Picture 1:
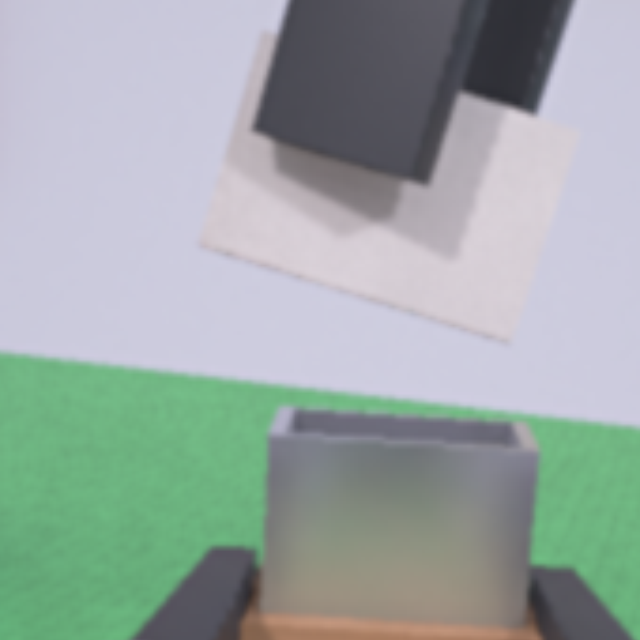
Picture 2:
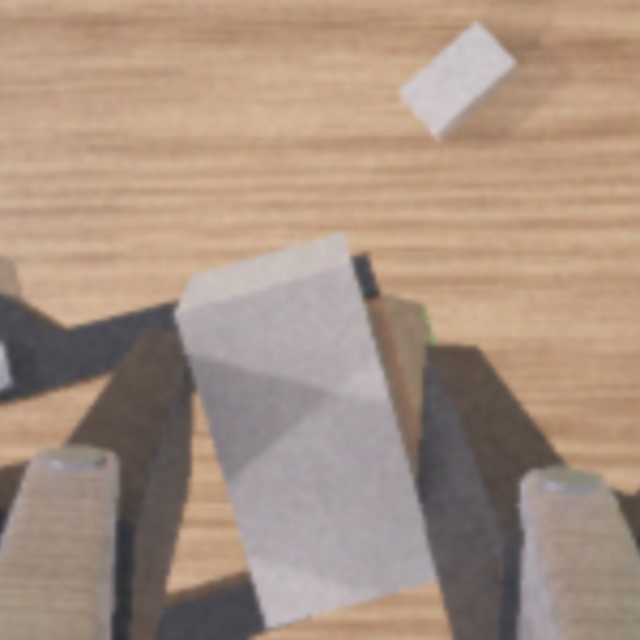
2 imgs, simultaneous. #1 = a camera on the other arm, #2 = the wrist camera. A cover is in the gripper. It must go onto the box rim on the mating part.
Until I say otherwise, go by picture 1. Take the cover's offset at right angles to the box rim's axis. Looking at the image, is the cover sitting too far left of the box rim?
Yes
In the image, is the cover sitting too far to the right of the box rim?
No
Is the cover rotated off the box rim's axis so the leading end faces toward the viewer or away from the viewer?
toward
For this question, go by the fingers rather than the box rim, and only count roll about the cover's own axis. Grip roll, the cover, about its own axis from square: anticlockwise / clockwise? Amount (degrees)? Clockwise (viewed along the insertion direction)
anticlockwise, 19°
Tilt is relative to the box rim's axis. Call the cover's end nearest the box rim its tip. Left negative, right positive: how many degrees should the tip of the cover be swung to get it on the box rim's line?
14°
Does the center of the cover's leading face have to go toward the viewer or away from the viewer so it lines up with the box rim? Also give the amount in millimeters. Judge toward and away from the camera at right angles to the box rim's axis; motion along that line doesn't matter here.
0.0 mm
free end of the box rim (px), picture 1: [403, 427]
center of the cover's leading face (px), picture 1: [357, 292]
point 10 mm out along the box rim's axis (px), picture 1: [408, 349]
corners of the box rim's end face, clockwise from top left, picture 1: [279, 406], [526, 421], [540, 451], [268, 434]
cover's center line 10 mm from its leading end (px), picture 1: [381, 214]
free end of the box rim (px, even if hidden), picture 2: [337, 432]
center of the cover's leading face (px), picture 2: [307, 390]
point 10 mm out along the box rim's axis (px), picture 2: [328, 438]
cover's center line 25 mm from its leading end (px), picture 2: [309, 446]
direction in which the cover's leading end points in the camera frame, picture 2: [-0.03, -0.06, 1.00]
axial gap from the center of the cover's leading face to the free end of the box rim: 16.6 mm
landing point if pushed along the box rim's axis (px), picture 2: [324, 385]
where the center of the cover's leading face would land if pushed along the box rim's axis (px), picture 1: [349, 424]
